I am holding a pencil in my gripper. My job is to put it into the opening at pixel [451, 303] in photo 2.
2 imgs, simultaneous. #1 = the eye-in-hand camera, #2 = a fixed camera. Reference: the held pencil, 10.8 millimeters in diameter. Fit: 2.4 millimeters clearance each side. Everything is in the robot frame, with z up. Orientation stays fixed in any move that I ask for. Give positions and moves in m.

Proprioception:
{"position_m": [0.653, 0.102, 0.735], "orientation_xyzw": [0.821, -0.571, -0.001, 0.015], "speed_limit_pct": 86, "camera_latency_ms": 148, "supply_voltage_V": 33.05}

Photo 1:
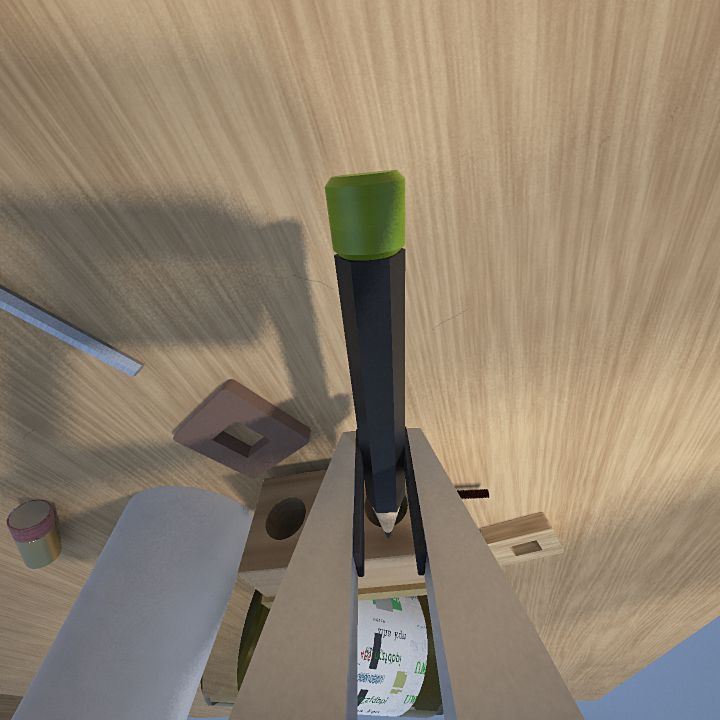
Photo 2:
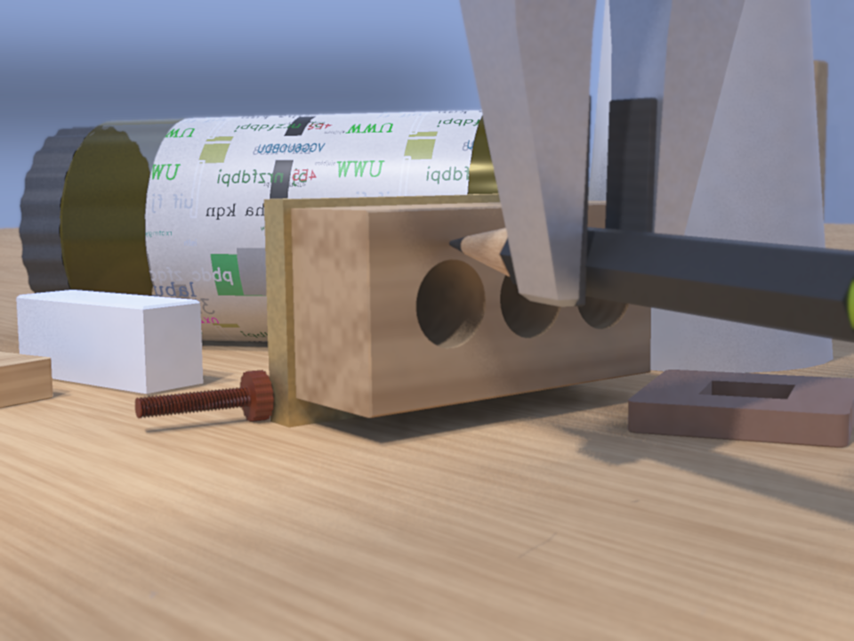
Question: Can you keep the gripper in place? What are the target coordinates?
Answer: [0.653, 0.102, 0.735]
